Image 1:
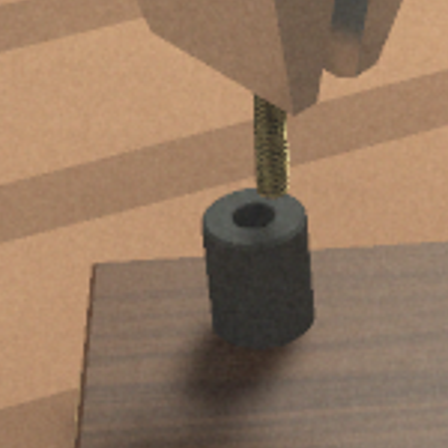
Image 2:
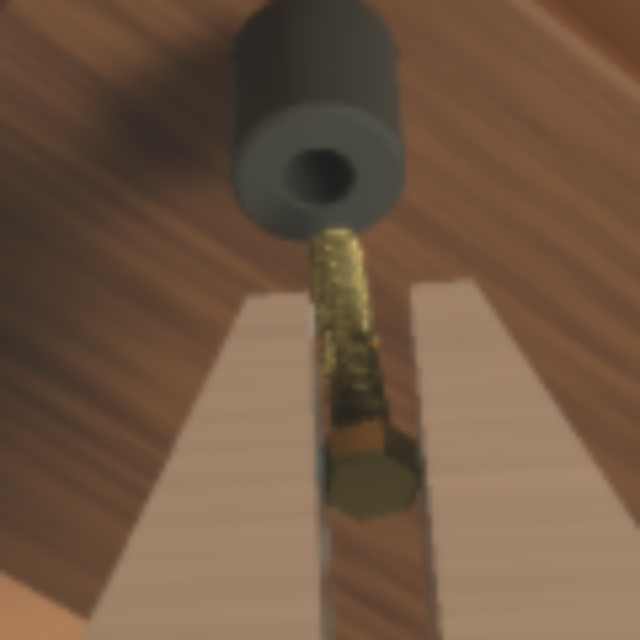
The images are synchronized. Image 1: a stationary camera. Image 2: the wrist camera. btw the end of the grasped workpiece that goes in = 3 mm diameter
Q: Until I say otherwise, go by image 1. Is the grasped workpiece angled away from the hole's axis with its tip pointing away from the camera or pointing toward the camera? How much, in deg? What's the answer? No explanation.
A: Toward, 3°
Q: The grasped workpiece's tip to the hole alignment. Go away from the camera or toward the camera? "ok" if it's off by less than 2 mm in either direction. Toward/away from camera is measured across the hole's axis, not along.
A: ok
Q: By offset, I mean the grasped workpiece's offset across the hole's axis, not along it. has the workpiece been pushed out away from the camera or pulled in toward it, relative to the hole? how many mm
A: pulled in toward the camera, 1.3 mm
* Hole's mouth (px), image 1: (253,215)
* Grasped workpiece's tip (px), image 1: (272,190)
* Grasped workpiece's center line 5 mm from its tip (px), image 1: (270,142)
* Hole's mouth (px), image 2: (318,179)
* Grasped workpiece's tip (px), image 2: (331,248)
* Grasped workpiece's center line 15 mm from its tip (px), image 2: (363,433)
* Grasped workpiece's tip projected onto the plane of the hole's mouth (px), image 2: (329,210)
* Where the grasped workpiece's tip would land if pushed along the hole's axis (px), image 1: (274,221)
